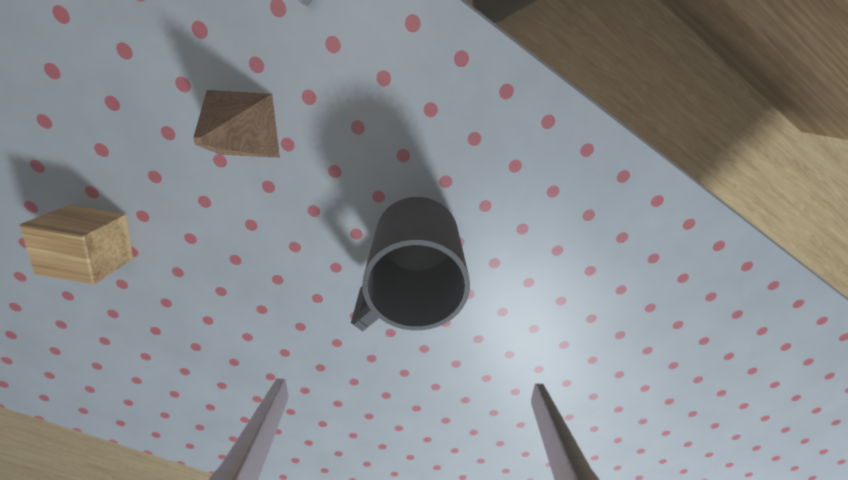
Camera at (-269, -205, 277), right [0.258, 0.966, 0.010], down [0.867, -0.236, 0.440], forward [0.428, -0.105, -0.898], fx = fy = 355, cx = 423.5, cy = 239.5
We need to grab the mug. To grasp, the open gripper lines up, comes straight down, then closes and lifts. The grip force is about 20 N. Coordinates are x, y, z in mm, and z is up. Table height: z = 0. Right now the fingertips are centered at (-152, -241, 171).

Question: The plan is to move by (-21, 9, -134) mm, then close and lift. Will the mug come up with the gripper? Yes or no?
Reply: No
